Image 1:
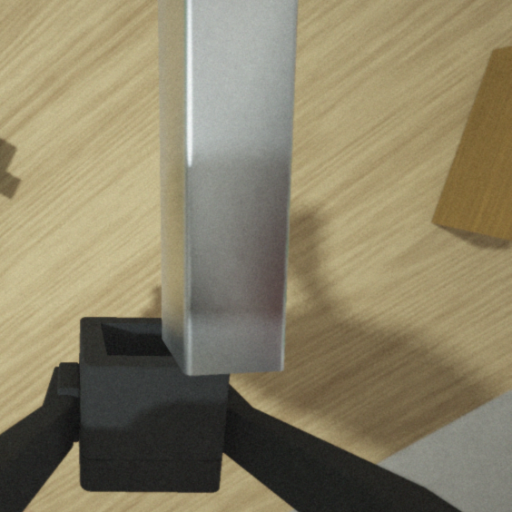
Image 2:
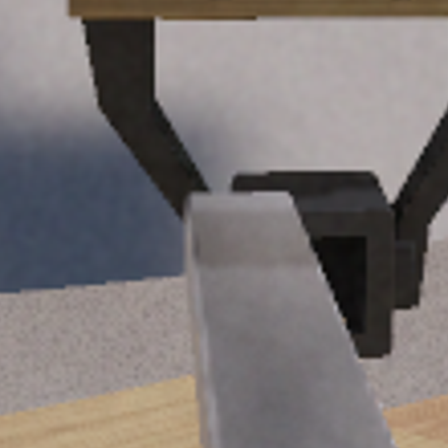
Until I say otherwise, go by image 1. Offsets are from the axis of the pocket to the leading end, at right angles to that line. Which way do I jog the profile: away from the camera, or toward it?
away

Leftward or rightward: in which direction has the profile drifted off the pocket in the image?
Rightward

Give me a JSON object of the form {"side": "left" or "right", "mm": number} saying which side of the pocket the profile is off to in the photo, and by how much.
{"side": "right", "mm": 16.4}

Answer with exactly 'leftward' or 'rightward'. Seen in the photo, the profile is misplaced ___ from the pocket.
rightward

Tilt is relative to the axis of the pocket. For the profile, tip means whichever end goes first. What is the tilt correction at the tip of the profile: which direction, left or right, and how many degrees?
Left, 4°
